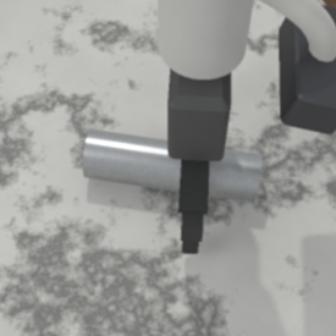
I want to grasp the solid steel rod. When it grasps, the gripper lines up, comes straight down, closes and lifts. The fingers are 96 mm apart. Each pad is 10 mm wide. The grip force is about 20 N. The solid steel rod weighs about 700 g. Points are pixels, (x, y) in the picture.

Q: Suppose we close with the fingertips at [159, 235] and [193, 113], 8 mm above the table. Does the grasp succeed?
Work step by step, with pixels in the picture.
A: Way in: clear.
The fingers overlap it by 24 mm from their tips.
Width at the pads: 32 mm
Once gripped, the pads press on it head-on.
Weight: about 700 g
Center of mass: [173, 166], 2 mm horizontally from the middle of where it's gripped
The pads can hold that.
Answer: Yes.
